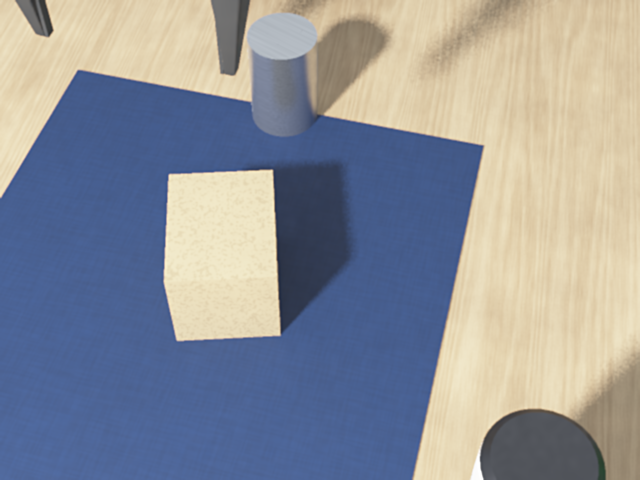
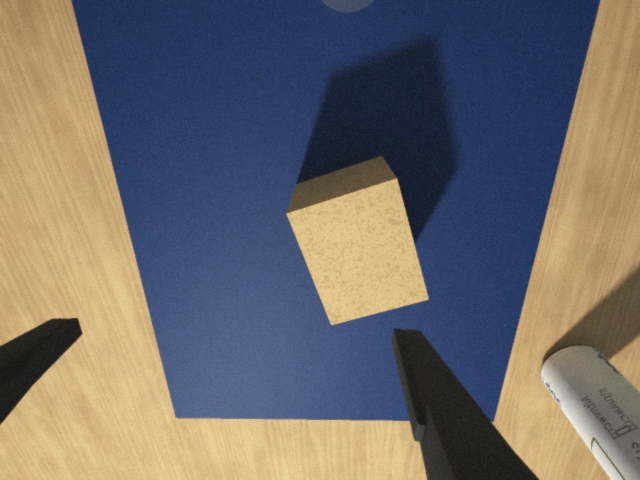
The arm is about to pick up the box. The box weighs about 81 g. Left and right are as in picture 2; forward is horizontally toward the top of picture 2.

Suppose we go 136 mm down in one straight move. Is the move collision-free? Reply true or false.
false
